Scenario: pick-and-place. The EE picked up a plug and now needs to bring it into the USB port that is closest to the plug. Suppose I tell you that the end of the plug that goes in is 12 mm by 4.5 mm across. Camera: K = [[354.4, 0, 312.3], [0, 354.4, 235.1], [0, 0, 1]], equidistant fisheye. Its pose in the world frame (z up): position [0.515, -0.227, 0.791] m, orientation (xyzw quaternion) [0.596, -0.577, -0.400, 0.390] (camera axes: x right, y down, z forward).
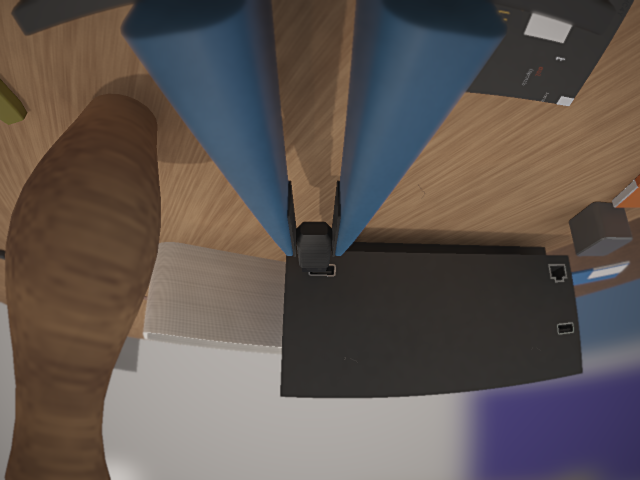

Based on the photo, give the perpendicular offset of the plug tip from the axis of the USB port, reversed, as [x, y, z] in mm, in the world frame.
[0.0, -4.2, -0.1]

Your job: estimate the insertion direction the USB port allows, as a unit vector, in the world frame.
[-1.00, 0.00, 0.00]

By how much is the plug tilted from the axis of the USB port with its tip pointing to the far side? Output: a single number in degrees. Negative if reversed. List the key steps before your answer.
If it were straight, the plug would be seen about 17° from end-on
It's seen about 17° from end-on
Its tail end leans 17 - 17 = 0°
=> 0

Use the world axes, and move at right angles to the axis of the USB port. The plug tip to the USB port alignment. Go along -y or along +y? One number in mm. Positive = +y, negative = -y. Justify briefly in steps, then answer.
Move right ≈ 4.1 mm, along [0.00, -1.00, 0.07]
Move to the far side ≈ 0.4 mm, along [0.00, -0.07, -1.00]
y: 4.1 × -1.0 + 0.4 × -0.07 = -4.1 mm
=> -4.1

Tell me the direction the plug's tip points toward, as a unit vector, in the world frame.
[-1.00, -0.02, 0.01]

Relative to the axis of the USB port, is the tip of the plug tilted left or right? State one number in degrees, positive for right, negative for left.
1

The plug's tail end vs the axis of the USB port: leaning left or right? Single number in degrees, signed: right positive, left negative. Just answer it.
-1

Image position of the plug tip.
(314, 268)

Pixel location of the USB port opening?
(322, 270)

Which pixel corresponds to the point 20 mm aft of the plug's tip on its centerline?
(314, 254)

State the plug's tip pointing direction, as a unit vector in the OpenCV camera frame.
[0.00, 0.38, 0.92]

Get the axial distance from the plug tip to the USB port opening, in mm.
3.2

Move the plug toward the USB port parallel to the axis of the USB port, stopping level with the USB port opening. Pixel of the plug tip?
(314, 269)

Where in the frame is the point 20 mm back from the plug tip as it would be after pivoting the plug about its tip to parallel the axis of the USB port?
(314, 255)
